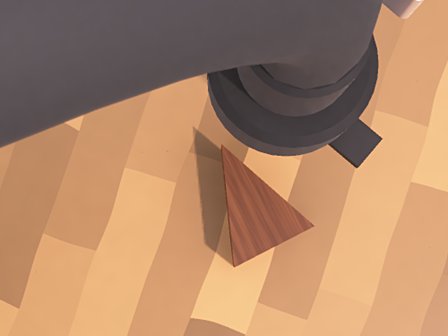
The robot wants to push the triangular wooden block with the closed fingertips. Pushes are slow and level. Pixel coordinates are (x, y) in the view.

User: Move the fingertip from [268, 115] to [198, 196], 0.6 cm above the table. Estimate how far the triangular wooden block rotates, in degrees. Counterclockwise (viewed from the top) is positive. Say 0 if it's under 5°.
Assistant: 45
